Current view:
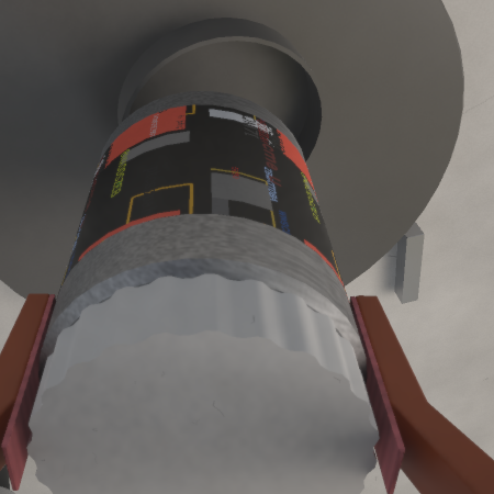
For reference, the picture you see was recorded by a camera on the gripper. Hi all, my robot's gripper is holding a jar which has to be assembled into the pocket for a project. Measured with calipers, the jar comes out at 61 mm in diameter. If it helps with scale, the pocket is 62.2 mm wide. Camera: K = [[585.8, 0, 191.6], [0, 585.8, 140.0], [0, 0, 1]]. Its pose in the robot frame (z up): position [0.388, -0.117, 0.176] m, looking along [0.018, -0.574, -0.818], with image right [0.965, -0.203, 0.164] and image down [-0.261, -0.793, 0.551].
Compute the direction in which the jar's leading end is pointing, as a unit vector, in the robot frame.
[0.15, -0.13, -0.98]

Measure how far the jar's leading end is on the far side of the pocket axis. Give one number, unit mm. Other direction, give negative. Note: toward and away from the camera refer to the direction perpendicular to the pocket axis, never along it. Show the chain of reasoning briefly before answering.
Leading end at (201, 184), pocket at (225, 133)
Gap along the axis ≈ 15.6 mm
Pushed straight in, it lands at (193, 153)
Its miss has a component of 8.7 px farther from the camera
Scale that way ≈ 2.59 px/mm
Offset = 8.7 / 2.59 = 3.4 mm
=> +3.4

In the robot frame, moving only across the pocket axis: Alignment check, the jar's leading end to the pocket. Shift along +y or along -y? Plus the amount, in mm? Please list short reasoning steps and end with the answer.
Move right ≈ 11.5 mm, along [1.00, 0.08, 0.00]
Move farther from the camera ≈ -3.3 mm, along [0.08, -1.00, 0.00]
y: 11.5 × 0.08 + -3.3 × -1.0 = 4.2 mm
=> +y, 4.2 mm

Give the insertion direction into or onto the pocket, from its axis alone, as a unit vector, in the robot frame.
[0.00, 0.00, -1.00]

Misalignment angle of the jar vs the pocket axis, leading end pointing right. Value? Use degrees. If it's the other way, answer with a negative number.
+8

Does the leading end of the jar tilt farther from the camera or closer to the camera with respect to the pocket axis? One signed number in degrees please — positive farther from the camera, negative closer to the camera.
+8

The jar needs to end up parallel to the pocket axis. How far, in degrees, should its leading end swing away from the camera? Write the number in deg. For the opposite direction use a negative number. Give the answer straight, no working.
-8

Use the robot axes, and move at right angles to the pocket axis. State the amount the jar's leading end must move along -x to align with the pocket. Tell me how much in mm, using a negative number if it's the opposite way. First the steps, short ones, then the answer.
Move right ≈ 11.5 mm, along [1.00, 0.08, 0.00]
Move farther from the camera ≈ -3.3 mm, along [0.08, -1.00, 0.00]
x: 11.5 × 1.0 + -3.3 × 0.08 = 11.2 mm
=> -11.2

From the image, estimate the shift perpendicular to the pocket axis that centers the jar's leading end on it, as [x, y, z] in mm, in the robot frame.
[11.3, 4.2, 0.0]

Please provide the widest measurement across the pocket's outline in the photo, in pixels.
201 px

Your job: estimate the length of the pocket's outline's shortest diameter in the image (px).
163 px

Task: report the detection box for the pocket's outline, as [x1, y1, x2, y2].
[125, 41, 321, 210]

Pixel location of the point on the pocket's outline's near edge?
(198, 47)

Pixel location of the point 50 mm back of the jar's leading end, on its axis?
(201, 307)

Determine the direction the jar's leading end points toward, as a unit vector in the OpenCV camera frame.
[0.01, -0.47, 0.88]

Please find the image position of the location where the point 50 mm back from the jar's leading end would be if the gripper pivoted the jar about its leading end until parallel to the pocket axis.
(241, 321)
